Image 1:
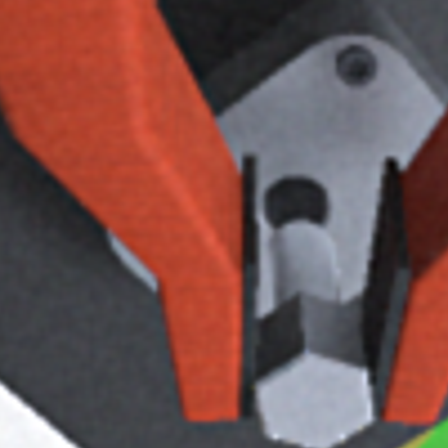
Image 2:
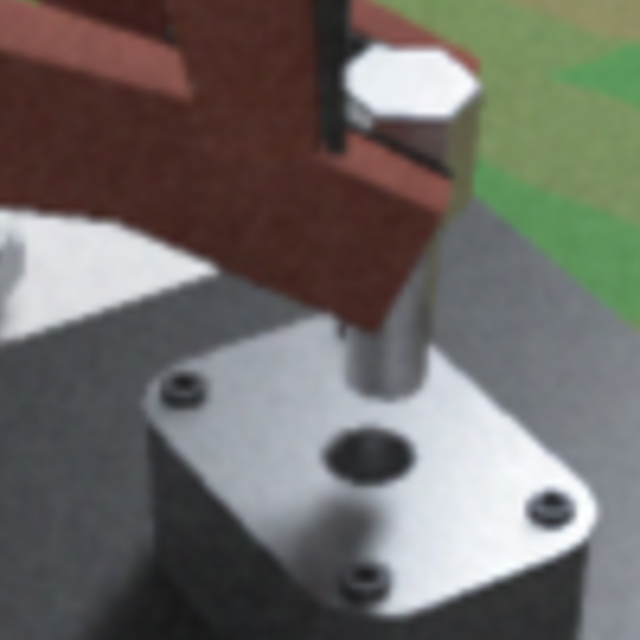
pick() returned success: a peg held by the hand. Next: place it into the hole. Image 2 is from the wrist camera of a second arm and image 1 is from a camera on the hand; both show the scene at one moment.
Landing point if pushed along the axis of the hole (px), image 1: [296, 216]
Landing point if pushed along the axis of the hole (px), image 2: [382, 455]
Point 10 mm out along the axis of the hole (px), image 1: [298, 239]
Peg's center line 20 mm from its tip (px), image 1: [308, 333]
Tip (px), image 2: [384, 376]
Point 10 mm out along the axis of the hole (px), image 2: [370, 380]
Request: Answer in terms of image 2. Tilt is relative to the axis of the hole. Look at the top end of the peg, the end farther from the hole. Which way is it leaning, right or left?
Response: Right
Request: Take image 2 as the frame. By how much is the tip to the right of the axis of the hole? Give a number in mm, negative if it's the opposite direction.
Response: 1.5
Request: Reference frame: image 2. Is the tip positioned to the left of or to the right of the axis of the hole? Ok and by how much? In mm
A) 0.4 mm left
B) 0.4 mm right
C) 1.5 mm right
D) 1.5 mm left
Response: C
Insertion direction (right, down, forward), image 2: [-0.02, 0.69, 0.72]
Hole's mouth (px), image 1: [294, 207]
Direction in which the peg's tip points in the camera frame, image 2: [-0.07, 0.68, 0.73]
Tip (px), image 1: [300, 251]
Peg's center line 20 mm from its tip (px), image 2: [397, 212]
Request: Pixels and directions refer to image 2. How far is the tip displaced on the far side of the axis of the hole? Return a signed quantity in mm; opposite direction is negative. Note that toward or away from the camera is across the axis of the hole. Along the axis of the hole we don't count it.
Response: 0.1
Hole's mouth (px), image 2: [369, 456]
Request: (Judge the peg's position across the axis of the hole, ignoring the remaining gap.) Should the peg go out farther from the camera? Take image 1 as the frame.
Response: No
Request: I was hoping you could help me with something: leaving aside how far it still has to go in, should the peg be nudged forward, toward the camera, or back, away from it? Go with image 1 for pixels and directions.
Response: forward
